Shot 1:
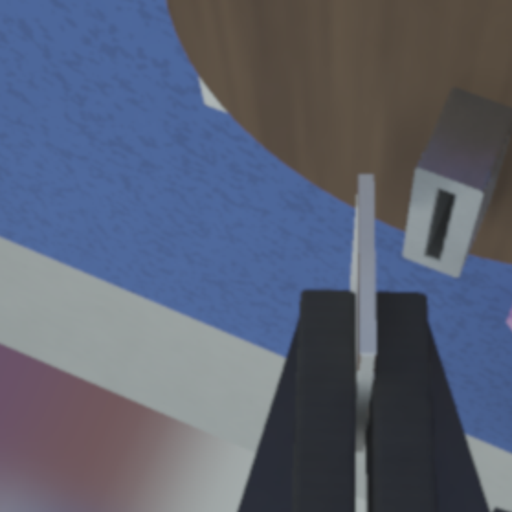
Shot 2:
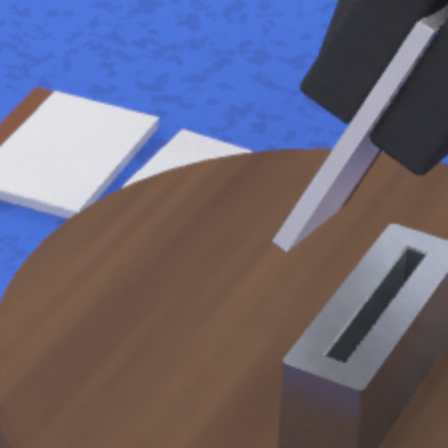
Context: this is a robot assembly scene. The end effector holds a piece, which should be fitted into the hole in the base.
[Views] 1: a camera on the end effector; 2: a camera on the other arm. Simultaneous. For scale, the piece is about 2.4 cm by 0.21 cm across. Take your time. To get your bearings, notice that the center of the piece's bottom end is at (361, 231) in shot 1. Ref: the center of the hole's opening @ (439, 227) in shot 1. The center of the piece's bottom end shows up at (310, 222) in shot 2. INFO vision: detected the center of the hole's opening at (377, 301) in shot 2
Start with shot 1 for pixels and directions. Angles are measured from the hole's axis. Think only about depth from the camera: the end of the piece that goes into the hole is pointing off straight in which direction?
Away from the camera
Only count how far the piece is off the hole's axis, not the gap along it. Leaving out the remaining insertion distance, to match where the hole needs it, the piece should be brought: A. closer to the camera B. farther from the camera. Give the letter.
B
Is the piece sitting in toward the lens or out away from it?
in
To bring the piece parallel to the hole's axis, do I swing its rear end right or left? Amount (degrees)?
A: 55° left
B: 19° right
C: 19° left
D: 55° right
C
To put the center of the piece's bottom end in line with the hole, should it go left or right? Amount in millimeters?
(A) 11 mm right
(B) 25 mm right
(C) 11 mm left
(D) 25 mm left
A
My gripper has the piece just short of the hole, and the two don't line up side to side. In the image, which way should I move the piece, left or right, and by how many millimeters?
Right, 11 mm
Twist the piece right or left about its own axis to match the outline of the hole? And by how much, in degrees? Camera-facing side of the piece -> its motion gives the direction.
Right, 1°
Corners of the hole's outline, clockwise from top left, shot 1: (438, 188), (455, 195), (439, 261), (425, 256)
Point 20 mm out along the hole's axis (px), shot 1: (389, 341)
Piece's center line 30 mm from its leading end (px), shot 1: (361, 395)
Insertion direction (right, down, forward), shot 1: [0.40, -0.89, 0.22]
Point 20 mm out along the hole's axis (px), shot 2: (390, 162)
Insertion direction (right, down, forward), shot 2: [-0.03, 0.88, 0.47]
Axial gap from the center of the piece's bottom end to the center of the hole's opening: 6 mm
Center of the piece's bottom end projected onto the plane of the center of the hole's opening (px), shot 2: (307, 264)
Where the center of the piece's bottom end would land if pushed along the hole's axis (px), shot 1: (376, 196)
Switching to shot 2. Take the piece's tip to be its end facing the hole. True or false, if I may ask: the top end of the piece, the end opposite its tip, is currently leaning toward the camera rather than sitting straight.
False
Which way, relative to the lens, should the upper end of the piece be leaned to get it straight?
Toward the lens
